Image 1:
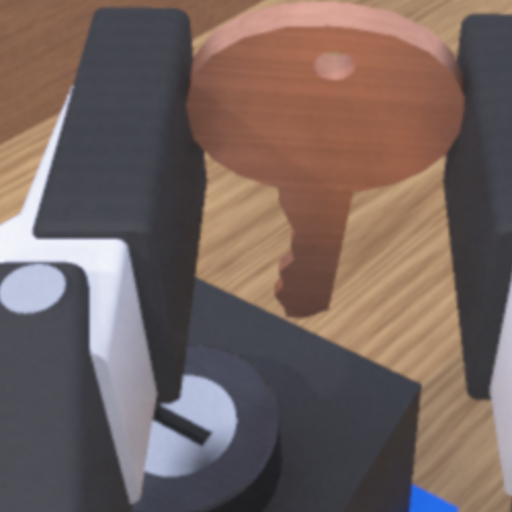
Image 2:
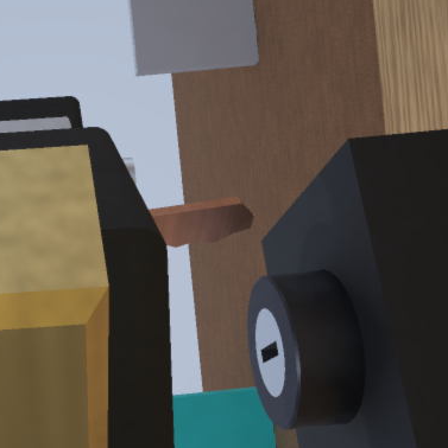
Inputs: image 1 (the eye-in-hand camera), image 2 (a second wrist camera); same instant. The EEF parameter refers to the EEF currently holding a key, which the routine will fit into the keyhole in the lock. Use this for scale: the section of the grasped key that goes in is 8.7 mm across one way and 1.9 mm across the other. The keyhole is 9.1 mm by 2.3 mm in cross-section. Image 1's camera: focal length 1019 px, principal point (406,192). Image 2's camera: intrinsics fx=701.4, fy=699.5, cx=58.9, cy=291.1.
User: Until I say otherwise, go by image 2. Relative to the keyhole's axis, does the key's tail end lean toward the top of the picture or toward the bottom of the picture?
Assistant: down
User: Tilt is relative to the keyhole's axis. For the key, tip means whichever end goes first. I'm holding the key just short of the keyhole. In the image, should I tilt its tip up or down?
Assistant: Down
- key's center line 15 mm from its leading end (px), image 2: (167,231)
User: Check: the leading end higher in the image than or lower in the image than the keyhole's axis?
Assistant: higher
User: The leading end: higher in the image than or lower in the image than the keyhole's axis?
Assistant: higher
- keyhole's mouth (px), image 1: (178,424)
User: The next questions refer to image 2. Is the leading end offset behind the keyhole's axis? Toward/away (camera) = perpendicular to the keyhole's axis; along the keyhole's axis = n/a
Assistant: yes
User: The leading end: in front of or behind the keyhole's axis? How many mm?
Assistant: behind, 1.6 mm
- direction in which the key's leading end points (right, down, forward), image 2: [0.96, -0.16, 0.23]
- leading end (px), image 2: (249,218)
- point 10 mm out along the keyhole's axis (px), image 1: (168,380)
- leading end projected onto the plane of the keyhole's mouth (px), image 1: (296,313)
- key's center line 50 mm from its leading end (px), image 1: (328,92)
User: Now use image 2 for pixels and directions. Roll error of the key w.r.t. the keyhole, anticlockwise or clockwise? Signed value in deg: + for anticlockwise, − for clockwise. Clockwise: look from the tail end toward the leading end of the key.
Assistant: 31
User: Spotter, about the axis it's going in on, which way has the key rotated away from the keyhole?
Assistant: Counterclockwise
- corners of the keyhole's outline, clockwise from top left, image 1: (155,402), (213,432), (202,446), (143,415)
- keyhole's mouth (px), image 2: (269,352)
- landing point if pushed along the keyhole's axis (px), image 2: (252,218)
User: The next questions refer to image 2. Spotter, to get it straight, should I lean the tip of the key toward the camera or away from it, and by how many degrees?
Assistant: Toward the camera, 12°
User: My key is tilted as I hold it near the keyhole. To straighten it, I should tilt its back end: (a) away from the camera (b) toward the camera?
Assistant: a
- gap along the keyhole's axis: 0.5 mm
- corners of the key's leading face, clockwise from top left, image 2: (249,208), (254,215), (250,228), (245,221)
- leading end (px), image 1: (296,311)
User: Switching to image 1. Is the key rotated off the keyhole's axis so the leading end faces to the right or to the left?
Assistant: left
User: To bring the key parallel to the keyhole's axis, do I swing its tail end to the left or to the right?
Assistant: left
